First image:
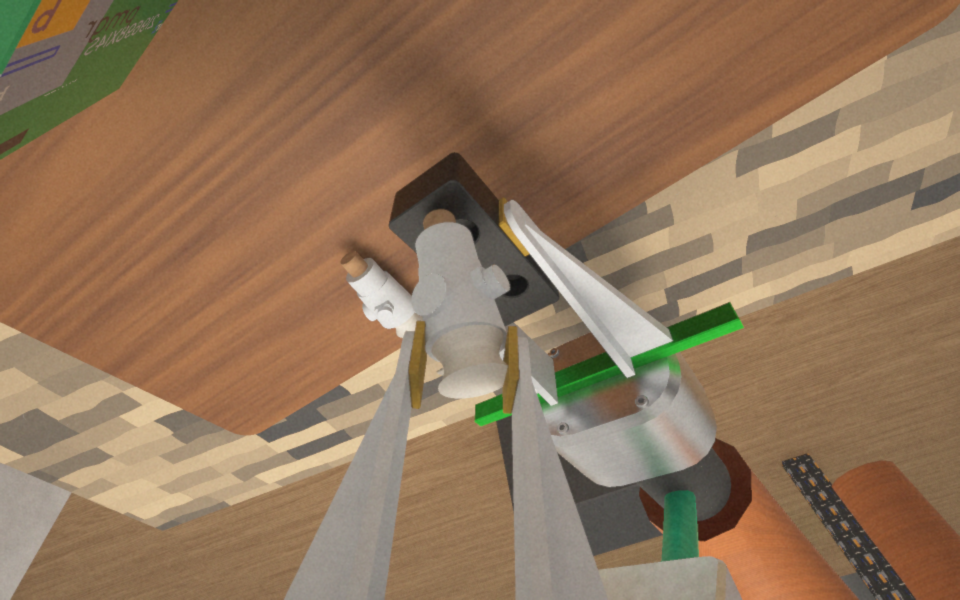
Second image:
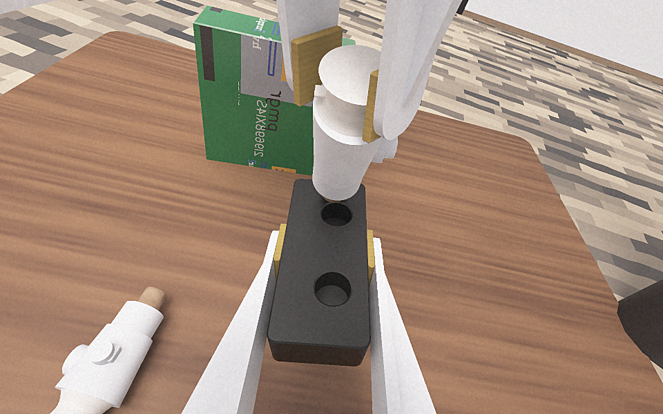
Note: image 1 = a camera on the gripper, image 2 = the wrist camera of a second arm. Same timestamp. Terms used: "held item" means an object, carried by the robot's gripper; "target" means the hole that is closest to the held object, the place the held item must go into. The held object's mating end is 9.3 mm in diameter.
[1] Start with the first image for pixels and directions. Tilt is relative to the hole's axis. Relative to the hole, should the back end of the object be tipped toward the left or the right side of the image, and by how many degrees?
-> Toward the left side, 13 degrees
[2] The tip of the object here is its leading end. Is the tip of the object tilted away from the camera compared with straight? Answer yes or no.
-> no
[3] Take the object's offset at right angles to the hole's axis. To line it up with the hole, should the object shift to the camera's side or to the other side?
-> the other side
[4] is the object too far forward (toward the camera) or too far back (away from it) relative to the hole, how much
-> too far forward, 5.4 mm
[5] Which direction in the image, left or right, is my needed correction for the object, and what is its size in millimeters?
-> Right, 6.9 mm
